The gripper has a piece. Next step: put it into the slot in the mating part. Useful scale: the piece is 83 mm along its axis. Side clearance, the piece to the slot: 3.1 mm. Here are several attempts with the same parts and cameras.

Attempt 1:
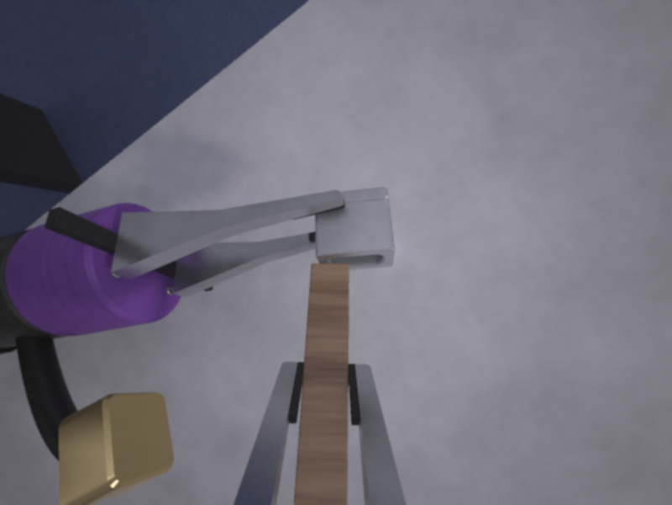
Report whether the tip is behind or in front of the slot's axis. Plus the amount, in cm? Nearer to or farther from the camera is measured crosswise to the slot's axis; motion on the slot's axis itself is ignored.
Behind, 0.09 cm
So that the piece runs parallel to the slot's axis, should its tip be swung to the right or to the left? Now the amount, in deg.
Left, 4 degrees
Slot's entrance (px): [356, 261]
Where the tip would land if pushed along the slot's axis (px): [330, 263]

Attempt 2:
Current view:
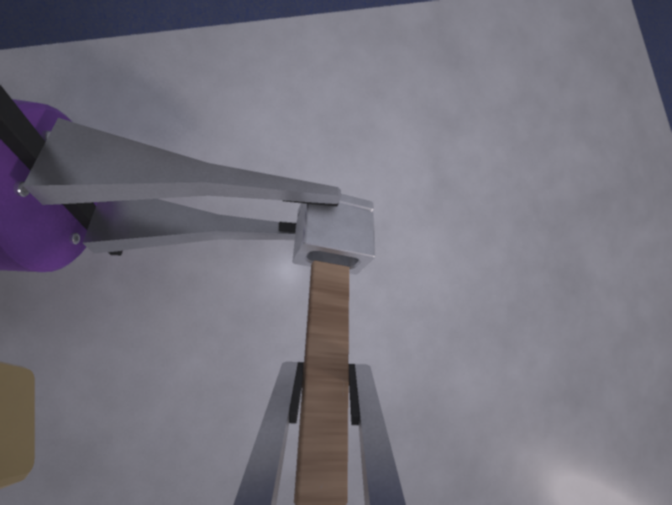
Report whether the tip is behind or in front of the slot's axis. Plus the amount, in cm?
In front, 0.04 cm
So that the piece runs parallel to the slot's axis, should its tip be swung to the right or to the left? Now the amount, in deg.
0 degrees
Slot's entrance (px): [332, 260]
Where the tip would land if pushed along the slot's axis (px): [330, 260]

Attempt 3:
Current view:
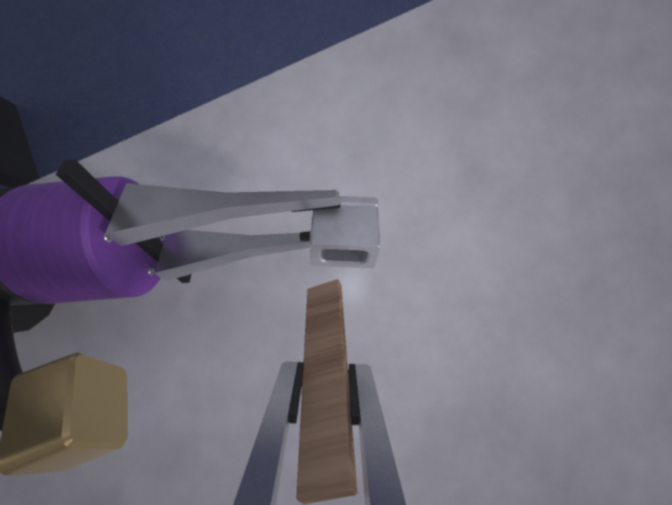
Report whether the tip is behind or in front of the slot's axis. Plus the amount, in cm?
Behind, 0.85 cm
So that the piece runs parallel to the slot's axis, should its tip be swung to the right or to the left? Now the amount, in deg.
Right, 3 degrees
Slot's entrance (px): [344, 256]
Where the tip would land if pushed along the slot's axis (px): [325, 264]

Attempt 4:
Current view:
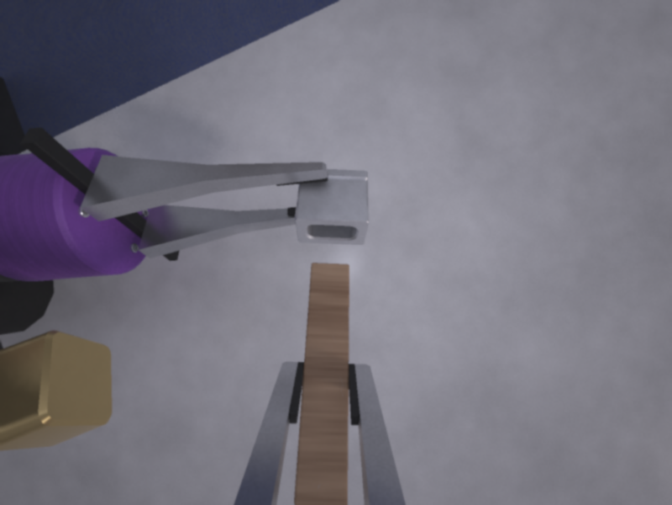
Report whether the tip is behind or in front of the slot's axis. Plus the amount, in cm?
0.00 cm
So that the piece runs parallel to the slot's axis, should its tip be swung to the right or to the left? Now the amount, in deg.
0 degrees
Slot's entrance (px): [331, 233]
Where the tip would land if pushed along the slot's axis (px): [331, 233]

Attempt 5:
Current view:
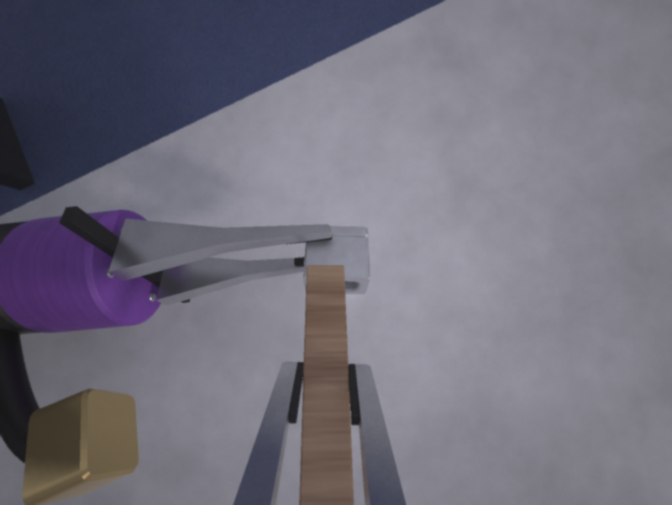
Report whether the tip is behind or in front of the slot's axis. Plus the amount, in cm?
In front, 2.25 cm
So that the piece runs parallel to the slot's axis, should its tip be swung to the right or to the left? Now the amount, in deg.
Right, 2 degrees
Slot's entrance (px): [336, 286]
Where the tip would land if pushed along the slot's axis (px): [325, 266]

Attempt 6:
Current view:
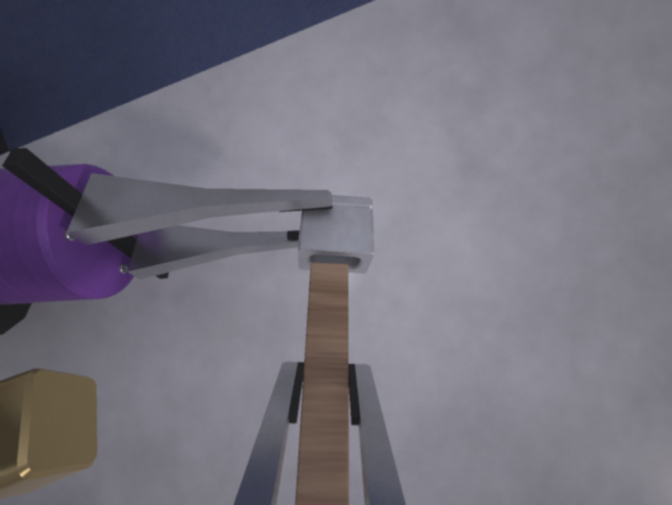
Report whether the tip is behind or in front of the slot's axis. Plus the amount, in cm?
In front, 0.24 cm
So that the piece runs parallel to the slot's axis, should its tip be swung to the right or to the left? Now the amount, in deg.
0 degrees
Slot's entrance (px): [334, 262]
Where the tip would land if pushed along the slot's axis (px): [329, 259]

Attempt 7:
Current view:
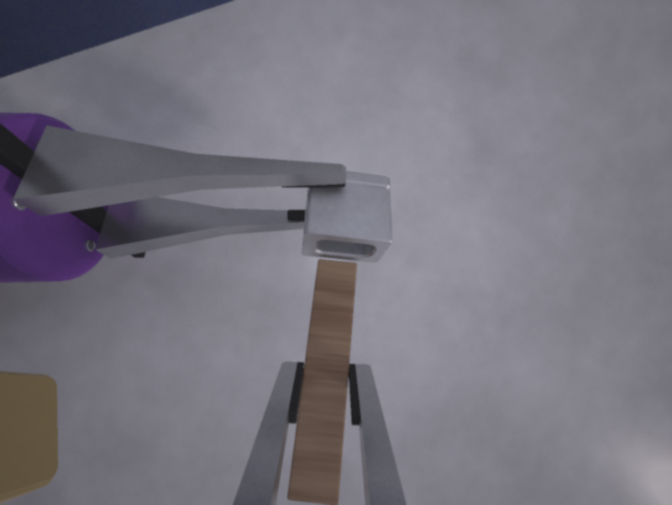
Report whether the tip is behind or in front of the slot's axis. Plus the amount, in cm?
Behind, 1.19 cm
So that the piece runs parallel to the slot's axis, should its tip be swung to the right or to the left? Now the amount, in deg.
Left, 4 degrees
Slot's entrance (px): [344, 249]
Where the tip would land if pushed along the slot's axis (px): [337, 260]

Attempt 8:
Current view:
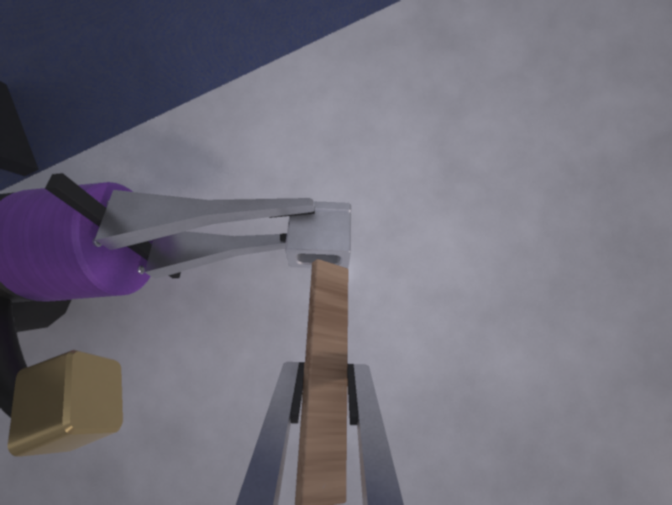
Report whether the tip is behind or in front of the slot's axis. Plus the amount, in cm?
In front, 2.14 cm
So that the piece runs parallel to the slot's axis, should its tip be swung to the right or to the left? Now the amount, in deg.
0 degrees
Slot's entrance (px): [318, 259]
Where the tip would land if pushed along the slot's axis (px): [331, 239]
